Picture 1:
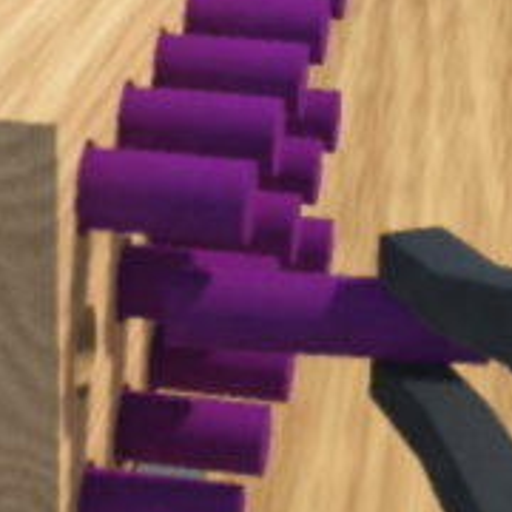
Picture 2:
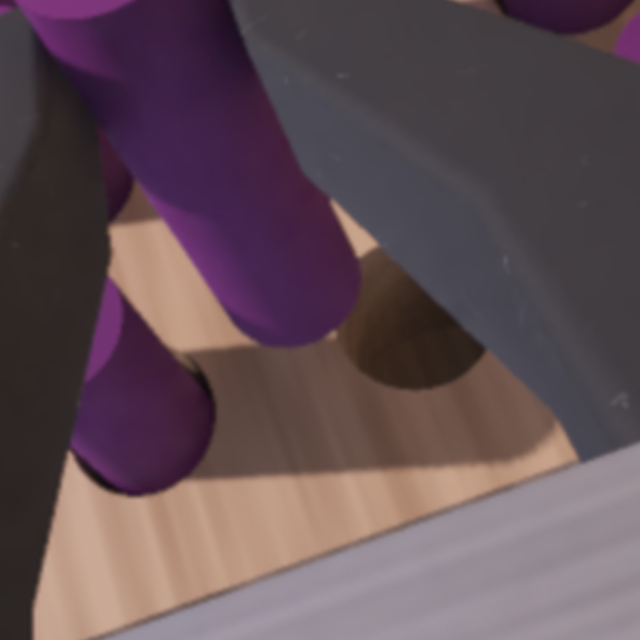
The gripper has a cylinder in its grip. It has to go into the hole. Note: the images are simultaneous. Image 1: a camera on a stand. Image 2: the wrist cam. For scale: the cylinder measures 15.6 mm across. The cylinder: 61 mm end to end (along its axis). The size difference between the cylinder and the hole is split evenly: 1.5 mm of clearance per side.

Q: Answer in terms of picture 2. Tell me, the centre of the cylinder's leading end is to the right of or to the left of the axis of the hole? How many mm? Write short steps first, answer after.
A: Leading end at (290, 281), hole at (413, 311)
Gap along the axis ≈ 15.9 mm
Pushed straight in, it lands at (319, 333)
Its miss has a component of 93.4 px to the left
Scale that way ≈ 8.65 px/mm
Offset = 93.4 / 8.65 = 10.8 mm
=> left, 10.8 mm
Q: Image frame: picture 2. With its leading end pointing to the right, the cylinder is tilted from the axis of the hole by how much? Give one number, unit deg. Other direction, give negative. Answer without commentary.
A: 0
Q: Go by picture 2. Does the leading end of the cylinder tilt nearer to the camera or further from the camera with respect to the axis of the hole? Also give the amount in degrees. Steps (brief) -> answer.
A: Leading end at (290, 281)
50 mm back along its center line: (139, 18)
If it were straight, that would be at (157, 49)
The difference has a component of 36.6 px further from the camera
At about 9.67 px/mm, that's 36.6 / 9.67 = 3.8 mm
Its rear end leans asin(3.8 / 50) = 4° that way, so its leading end points nearer to the camera
=> nearer, 4°
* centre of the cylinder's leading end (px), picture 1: (168, 305)
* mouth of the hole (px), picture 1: (86, 352)
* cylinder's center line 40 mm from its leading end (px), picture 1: (378, 318)
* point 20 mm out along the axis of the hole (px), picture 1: (187, 362)
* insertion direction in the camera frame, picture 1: [-0.98, -0.10, 0.17]
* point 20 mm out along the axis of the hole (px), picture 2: (383, 241)
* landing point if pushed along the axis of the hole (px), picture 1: (88, 297)
